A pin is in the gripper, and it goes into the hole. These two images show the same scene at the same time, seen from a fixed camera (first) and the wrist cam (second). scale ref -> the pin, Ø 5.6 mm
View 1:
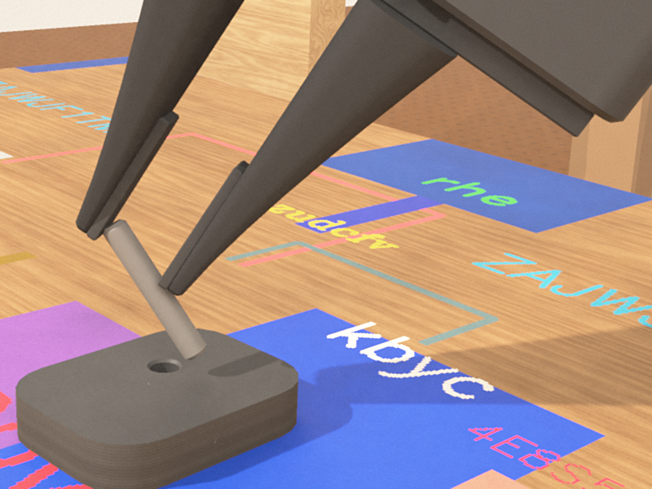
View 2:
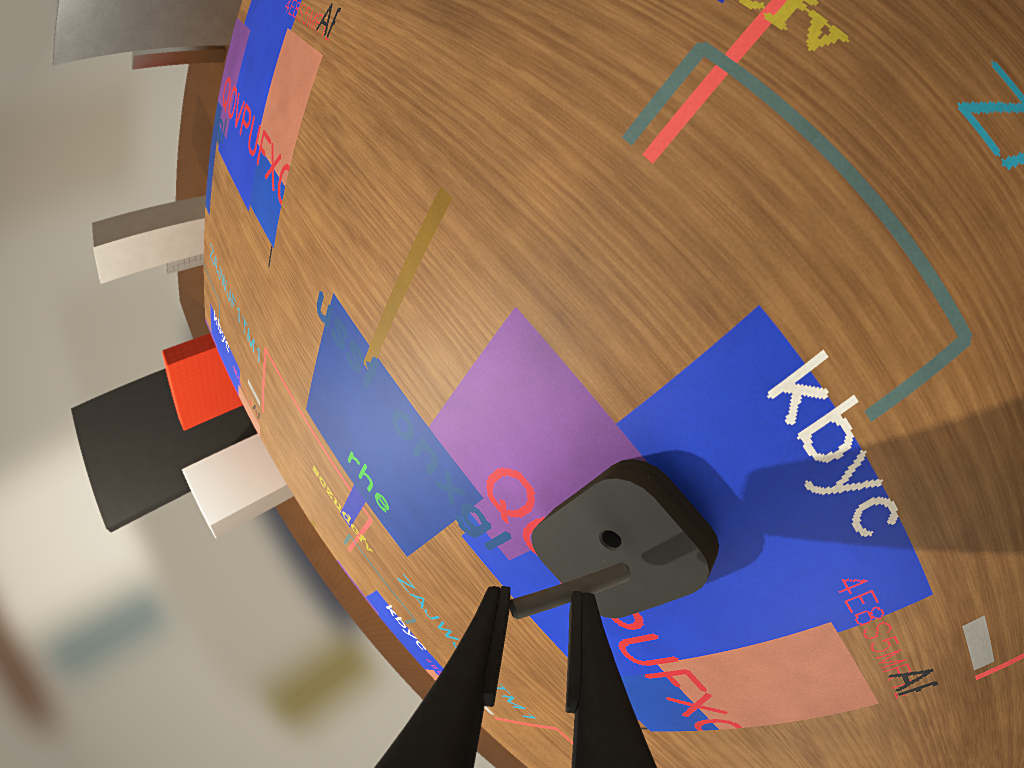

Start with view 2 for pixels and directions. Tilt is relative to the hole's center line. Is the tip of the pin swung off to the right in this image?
Yes.
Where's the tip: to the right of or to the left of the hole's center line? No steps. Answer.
Right
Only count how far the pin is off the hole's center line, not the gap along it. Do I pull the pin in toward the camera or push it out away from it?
Pull it in toward the camera, 1 mm.
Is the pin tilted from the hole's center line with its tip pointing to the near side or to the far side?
Near side
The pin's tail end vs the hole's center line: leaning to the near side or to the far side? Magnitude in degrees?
12° to the far side
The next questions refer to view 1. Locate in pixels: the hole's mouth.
[164, 365]
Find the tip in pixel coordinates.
[197, 354]
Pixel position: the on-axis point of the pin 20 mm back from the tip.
[147, 278]
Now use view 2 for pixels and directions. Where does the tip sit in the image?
[626, 570]
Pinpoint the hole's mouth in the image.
[610, 540]
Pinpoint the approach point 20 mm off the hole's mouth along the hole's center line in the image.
[574, 586]
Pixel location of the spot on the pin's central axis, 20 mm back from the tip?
[560, 594]
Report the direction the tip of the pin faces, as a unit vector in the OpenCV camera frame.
[0.94, -0.17, 0.28]
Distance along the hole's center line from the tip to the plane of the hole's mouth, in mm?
5 mm
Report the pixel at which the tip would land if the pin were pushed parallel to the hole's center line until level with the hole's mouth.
[634, 559]
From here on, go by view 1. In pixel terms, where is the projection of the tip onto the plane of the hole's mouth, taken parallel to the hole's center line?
[197, 375]
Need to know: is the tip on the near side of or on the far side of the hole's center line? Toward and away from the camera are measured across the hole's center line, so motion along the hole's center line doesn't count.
Near side
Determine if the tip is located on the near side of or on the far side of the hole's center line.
Near side
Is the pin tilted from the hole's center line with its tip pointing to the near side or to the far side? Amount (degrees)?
8° to the near side
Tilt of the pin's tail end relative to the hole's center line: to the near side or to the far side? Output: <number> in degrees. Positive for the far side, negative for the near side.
8
